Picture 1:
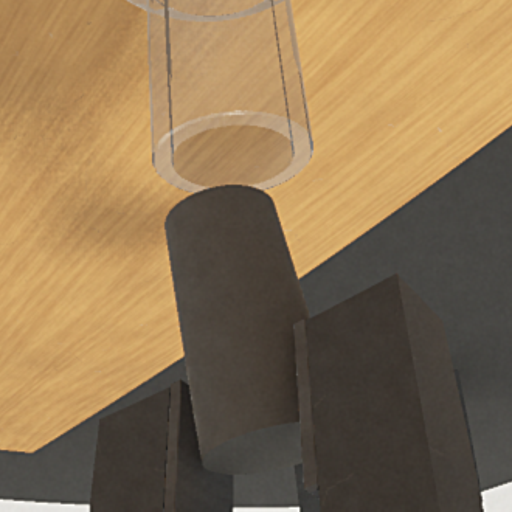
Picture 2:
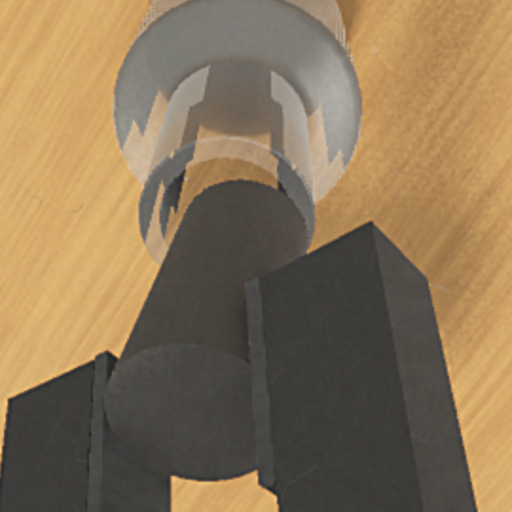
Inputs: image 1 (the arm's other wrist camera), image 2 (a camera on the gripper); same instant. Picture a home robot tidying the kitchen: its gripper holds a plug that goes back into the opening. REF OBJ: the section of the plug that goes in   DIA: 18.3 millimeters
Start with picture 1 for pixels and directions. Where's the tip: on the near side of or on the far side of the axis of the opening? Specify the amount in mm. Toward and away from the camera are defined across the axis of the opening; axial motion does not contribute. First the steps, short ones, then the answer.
Picture 1: tip at (220, 218), opening at (233, 158)
Picture 2: tip at (244, 235), opening at (226, 220)
Let g be the gap along the axis, d the offset away from picture 1's camera, and s the offset to the right in picture 1
s ≈ -2.9 mm
In picture 1 it looks 8.9 mm out along the axis: 0.86 g + 0.51 d + 0.01 s = 8.9
In picture 2 it looks 1.8 mm out along the axis: 0.41 g - 0.91 d + 0.1 s = 1.8
Solving: g = 9.3 mm, d = 1.9 mm
Final answer: 1.9 mm to the far side
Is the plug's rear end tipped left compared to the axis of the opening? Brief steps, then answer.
Tip at (220, 218)
30 mm back along its center line: (262, 398)
If it were straight, that would be at (237, 409)
The difference has a component of 25.4 px right
At about 7.36 px/mm, that's 25.4 / 7.36 = 3.5 mm
Its rear end leans asin(3.5 / 30) = 7° that way, so its tip points left
Final answer: No
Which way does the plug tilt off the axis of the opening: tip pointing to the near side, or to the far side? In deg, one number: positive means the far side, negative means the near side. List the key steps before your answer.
If it were straight, the plug would be seen about 63° from end-on
It's seen about 57° from end-on
Its rear end leans 63 - 57 = 6° to the near side, so its tip points to the far side
Final answer: 6
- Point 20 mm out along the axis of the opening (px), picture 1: (245, 276)
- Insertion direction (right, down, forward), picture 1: [-0.10, -0.80, 0.59]
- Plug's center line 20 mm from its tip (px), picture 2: (220, 321)
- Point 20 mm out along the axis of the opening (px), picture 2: (219, 284)
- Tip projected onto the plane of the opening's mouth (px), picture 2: (246, 208)
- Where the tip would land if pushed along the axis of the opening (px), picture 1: (215, 165)
